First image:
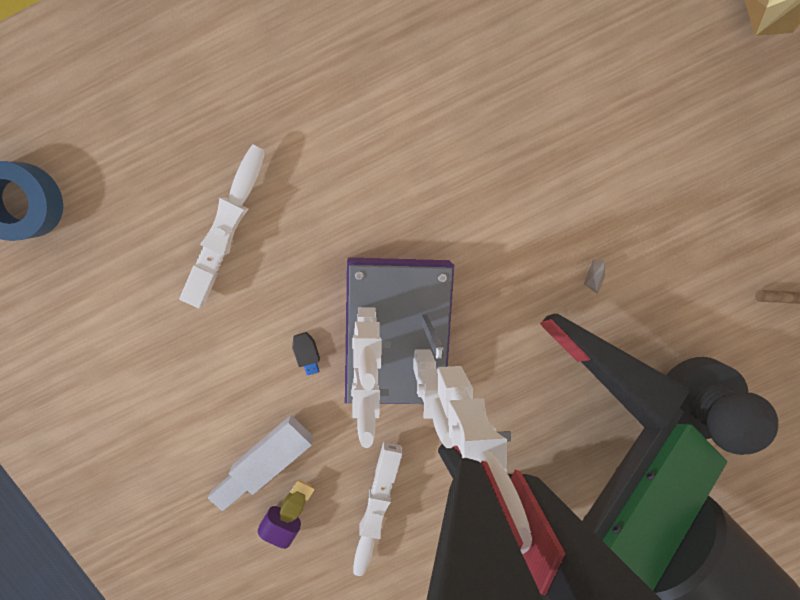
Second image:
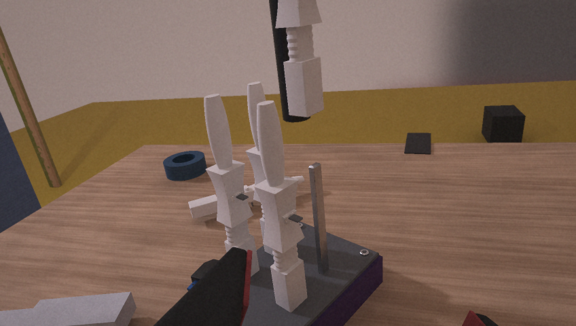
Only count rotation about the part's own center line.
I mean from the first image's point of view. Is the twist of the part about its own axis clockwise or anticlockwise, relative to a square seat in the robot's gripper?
anticlockwise
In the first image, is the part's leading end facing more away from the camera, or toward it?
away
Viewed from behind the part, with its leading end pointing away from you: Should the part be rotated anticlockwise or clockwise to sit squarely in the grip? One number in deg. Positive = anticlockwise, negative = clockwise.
-21
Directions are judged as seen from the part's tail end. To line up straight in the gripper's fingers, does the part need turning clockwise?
yes
